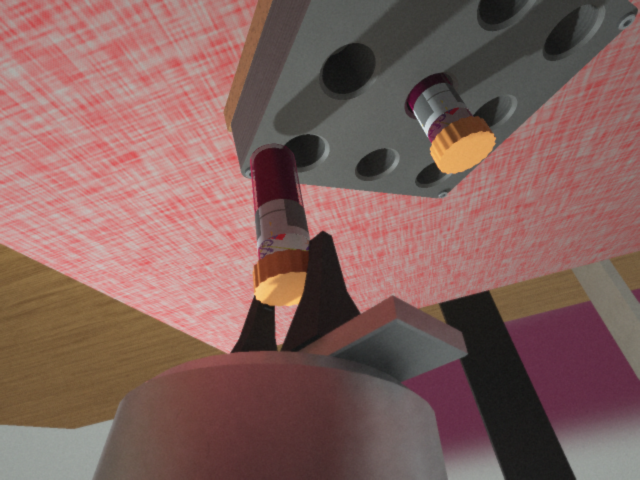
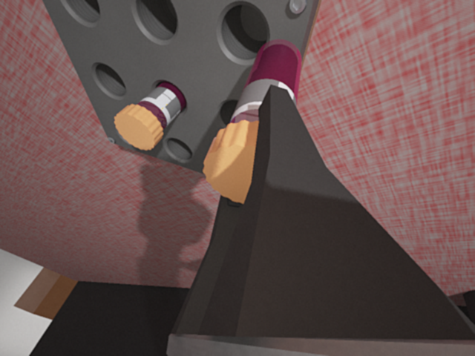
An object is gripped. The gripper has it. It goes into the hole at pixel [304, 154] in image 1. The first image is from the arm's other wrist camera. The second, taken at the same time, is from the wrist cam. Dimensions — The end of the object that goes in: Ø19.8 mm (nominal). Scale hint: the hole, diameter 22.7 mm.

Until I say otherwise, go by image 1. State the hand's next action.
Tilt the object's tail end 5.1° to the right and 5.7° away from the viewer, pivoting on its tip. Shift the object 15 mm to the right and 15 mm away from the viewer. Then slide it straight in.
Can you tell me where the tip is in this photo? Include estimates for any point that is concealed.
(272, 159)
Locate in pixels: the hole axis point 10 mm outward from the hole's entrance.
(309, 169)
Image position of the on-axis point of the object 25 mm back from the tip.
(278, 202)
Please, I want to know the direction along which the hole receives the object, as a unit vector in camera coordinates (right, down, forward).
[-0.27, -0.84, 0.48]
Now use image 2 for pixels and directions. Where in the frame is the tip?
(278, 63)
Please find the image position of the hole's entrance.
(242, 35)
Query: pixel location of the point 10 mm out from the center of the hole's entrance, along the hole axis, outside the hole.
(234, 43)
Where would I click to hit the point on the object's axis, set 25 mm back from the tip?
(270, 95)
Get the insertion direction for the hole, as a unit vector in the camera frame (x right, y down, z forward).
[0.34, -0.71, 0.61]
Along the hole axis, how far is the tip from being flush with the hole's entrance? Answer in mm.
11 mm
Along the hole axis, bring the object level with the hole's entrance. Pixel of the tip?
(283, 53)
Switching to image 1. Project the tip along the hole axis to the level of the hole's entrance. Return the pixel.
(267, 142)
